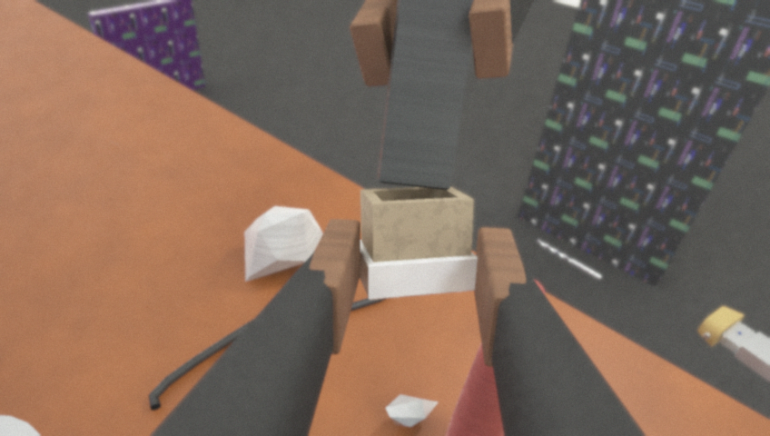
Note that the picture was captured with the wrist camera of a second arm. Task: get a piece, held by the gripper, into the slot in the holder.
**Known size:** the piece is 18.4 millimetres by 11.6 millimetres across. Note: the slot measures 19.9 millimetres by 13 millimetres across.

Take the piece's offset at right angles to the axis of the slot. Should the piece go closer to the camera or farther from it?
Closer

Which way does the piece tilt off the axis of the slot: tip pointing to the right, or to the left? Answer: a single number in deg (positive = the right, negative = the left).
-7

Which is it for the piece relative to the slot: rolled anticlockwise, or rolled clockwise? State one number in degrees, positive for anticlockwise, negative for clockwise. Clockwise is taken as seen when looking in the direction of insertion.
-8

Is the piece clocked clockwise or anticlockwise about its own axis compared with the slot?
clockwise

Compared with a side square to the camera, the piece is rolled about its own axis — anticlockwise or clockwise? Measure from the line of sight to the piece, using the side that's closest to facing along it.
anticlockwise

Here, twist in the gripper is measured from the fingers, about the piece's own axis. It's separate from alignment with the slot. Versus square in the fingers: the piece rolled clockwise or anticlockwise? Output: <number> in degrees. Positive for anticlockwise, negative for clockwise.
+22

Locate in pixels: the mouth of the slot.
(414, 194)

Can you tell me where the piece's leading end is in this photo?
(412, 183)

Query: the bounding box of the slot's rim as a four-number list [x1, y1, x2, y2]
[372, 188, 458, 201]

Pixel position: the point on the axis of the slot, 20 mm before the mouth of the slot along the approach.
(415, 116)

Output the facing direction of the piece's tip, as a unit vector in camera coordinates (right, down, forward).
[-0.12, 0.97, 0.21]

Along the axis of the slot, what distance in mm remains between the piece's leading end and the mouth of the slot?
2.1 mm

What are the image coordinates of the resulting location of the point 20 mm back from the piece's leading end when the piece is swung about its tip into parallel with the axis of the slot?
(412, 107)

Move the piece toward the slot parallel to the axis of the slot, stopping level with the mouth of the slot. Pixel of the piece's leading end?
(412, 191)
